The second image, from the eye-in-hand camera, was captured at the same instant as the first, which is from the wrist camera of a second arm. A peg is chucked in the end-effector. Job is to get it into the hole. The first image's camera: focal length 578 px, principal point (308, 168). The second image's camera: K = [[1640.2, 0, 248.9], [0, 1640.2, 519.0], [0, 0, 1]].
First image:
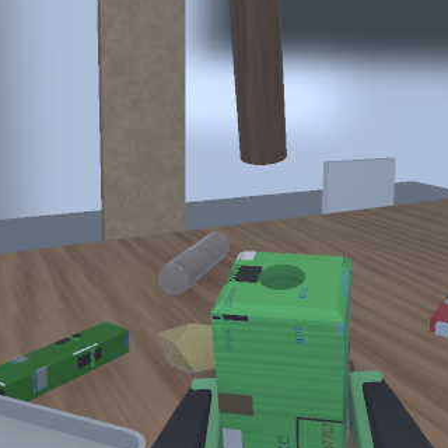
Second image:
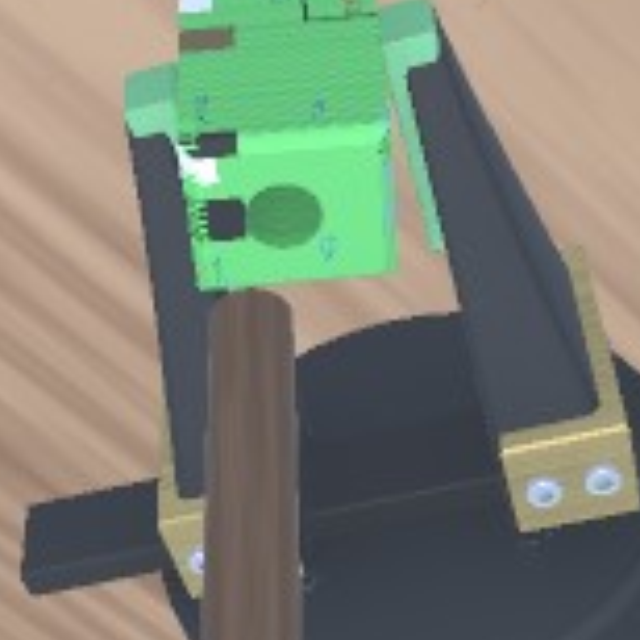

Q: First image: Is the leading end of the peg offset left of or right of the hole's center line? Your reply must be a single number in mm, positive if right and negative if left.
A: -2.5
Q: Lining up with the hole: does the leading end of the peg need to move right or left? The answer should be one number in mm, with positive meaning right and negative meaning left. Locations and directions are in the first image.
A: 2.5
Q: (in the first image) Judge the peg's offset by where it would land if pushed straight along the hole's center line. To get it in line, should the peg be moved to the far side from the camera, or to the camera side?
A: To the camera side, 5.0 mm.
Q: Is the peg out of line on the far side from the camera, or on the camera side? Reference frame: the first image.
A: On the far side from the camera, 5.0 mm.
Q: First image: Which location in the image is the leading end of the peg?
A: (263, 156)
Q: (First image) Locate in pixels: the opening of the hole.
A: (281, 276)
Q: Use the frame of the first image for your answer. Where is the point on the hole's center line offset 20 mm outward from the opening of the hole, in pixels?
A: (278, 176)
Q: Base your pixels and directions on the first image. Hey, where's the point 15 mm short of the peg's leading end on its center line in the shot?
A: (258, 72)
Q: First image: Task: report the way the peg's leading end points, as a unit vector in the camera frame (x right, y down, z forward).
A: [0.03, 0.93, 0.37]
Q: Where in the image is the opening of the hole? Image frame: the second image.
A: (283, 216)
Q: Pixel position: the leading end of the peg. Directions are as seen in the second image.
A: (251, 320)
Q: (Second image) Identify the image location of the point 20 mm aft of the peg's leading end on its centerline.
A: (251, 465)
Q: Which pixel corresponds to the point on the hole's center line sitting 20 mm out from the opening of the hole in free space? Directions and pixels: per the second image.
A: (289, 338)
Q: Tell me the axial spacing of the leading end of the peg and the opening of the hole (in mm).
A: 21.8
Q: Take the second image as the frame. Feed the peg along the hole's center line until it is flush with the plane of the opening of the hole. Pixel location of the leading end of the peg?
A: (248, 187)
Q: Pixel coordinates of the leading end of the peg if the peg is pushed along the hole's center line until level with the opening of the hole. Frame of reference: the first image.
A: (268, 263)
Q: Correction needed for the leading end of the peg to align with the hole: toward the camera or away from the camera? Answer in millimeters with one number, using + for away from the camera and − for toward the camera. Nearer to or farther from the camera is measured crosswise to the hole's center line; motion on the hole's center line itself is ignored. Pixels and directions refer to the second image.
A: 4.1
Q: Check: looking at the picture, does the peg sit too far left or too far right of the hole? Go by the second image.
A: Too far left
